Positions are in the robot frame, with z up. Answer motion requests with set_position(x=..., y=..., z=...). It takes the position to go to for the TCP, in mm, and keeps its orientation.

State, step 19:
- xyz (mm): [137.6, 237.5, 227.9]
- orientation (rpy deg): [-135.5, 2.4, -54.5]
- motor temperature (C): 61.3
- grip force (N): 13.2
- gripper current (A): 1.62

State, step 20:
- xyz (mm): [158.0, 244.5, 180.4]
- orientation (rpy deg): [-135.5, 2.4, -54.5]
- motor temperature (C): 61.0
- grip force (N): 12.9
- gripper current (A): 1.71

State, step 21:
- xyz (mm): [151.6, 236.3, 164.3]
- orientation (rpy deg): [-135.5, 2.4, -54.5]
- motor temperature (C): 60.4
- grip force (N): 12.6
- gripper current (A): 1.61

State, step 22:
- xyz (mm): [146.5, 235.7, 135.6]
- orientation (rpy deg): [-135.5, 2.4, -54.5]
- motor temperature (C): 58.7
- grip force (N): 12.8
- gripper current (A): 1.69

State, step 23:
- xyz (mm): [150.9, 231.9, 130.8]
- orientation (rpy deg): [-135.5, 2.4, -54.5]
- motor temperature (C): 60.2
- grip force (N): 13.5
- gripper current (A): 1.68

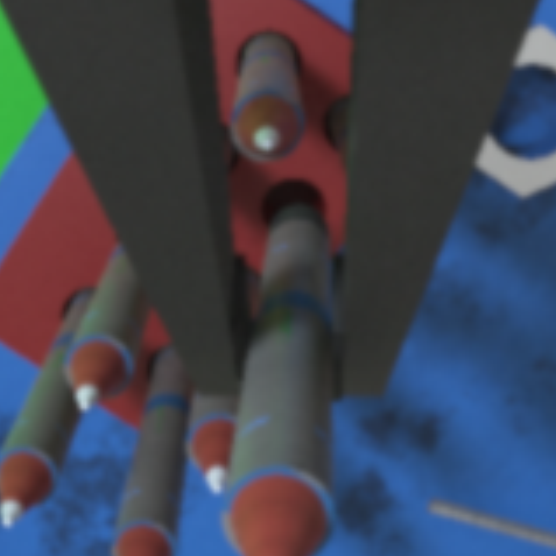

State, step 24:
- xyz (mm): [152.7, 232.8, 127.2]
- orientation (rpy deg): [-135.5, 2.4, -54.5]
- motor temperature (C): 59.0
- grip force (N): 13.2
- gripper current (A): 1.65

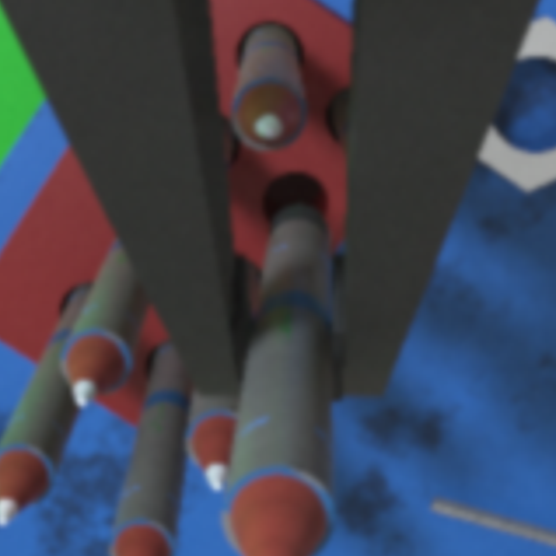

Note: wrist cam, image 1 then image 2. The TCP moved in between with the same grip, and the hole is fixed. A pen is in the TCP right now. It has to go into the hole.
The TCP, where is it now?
[152.7, 232.8, 127.2]

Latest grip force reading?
13.2 N
